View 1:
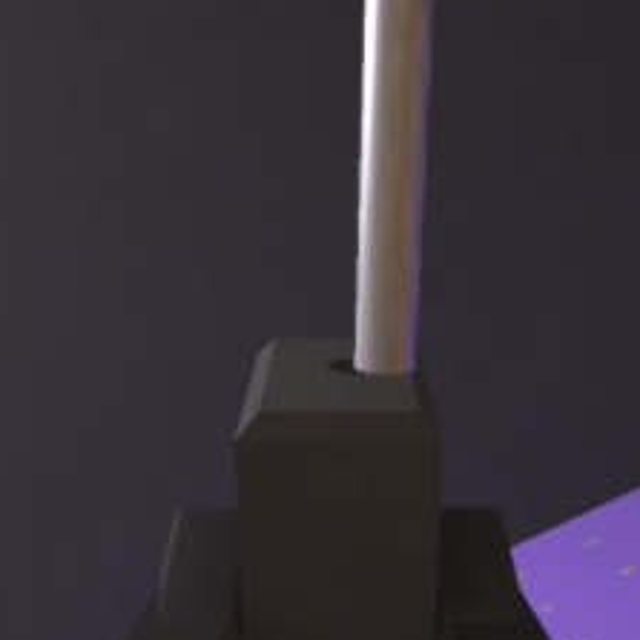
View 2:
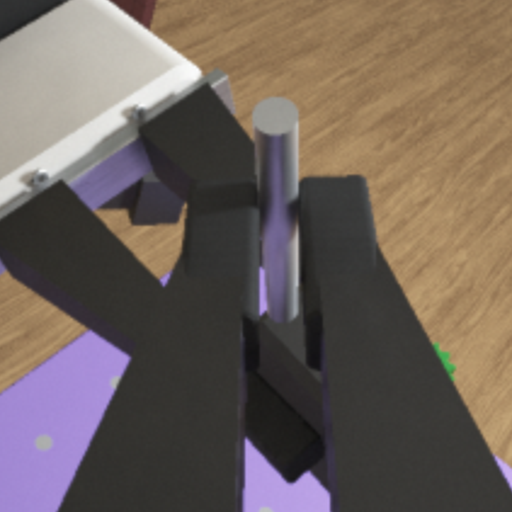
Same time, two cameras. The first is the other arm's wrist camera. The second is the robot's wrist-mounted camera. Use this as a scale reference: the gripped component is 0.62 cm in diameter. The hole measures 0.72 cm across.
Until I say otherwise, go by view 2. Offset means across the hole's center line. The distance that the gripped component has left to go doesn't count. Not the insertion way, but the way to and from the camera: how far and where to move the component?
9.6 mm closer to the camera

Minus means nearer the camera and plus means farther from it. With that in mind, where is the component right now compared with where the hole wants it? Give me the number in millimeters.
+9.6 mm

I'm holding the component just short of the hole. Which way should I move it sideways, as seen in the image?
Right.

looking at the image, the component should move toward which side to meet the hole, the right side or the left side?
the right side

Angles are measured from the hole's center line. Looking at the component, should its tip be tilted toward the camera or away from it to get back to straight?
toward

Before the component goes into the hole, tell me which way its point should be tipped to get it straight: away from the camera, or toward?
Toward

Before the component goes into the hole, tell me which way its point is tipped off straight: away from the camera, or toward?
Away
